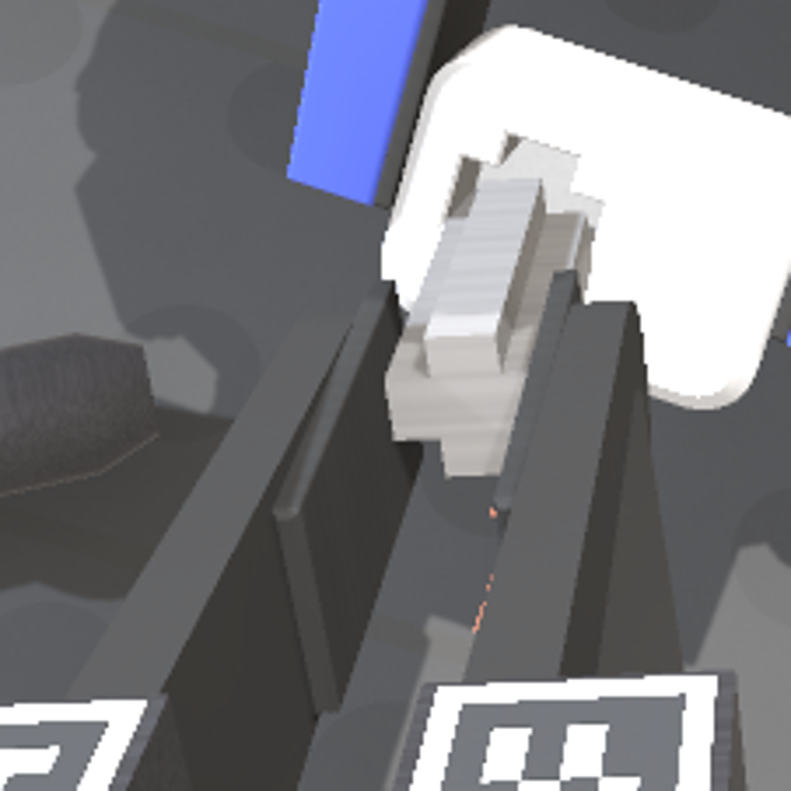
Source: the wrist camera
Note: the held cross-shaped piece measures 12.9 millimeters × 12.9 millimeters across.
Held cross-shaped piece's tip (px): [520, 242]
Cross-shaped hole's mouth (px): [523, 215]
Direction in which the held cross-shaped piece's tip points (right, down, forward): [0.01, -0.40, 0.92]
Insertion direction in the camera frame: [0.09, -0.24, 0.97]
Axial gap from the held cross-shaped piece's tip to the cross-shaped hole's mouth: 11.6 mm
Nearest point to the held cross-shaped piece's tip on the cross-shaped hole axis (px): [496, 252]
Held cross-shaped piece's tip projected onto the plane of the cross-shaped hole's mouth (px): [546, 205]
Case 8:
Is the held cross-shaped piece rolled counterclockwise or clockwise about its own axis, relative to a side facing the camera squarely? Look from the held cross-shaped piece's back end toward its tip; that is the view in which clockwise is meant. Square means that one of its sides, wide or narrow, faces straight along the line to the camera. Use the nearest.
Counterclockwise
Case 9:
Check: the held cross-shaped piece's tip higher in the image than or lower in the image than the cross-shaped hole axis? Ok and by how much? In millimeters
Higher, 1.0 mm
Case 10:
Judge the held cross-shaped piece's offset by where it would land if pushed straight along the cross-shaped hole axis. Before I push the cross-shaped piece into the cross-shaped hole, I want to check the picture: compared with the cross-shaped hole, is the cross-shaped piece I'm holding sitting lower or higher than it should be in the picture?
higher
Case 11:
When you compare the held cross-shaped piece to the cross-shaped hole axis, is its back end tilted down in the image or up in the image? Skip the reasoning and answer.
Down
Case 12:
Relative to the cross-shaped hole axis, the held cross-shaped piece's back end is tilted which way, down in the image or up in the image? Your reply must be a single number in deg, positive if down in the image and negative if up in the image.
9
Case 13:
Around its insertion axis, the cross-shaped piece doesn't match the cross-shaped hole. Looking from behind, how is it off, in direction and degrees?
Counter-clockwise by 21°
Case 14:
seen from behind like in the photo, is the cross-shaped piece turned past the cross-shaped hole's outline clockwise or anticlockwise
anticlockwise
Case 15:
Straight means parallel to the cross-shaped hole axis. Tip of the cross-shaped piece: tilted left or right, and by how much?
Left by 4°
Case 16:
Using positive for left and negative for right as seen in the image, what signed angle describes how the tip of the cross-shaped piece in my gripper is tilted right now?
4°
